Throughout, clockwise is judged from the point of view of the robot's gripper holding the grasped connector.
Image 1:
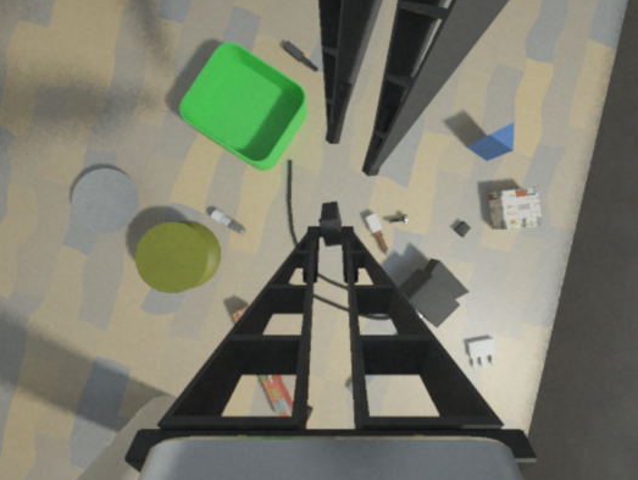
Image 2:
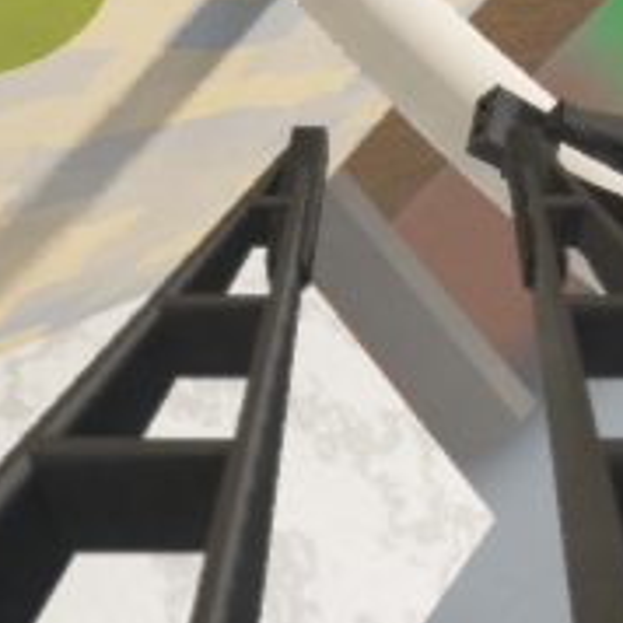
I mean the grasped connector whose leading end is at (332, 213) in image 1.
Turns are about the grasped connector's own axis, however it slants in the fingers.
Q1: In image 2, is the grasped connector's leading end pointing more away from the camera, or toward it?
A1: toward
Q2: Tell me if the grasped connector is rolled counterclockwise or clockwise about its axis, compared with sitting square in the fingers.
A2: counterclockwise
